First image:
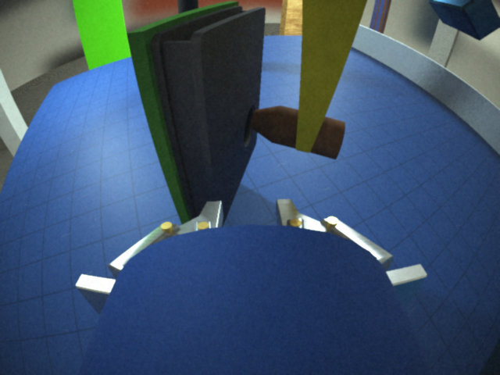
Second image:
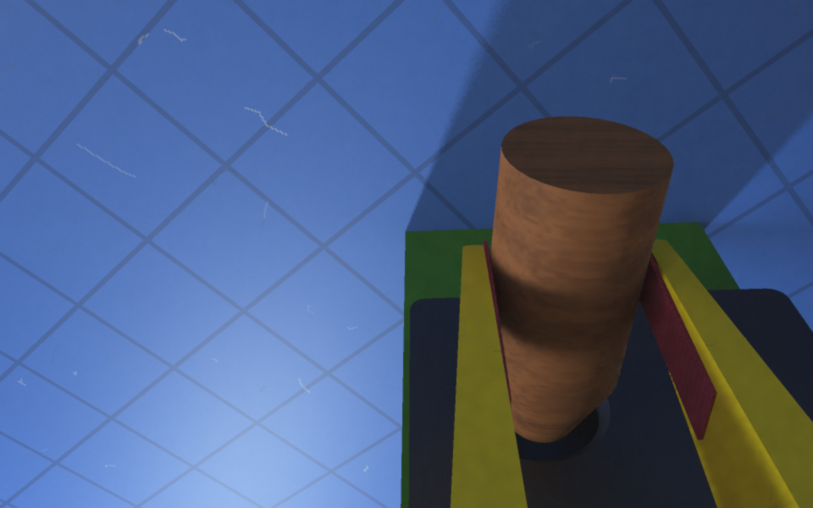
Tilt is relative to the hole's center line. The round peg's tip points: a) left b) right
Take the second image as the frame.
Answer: a
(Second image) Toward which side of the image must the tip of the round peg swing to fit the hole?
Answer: Right
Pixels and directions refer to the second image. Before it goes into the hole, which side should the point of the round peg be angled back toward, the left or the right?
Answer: It should be angled back toward the right.
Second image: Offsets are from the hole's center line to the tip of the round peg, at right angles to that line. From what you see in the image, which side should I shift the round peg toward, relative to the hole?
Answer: The left
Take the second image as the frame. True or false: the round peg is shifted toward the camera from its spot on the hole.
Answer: True
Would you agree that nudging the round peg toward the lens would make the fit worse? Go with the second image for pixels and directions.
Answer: Yes
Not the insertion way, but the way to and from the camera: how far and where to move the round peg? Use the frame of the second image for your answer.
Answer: 6 mm farther from the camera
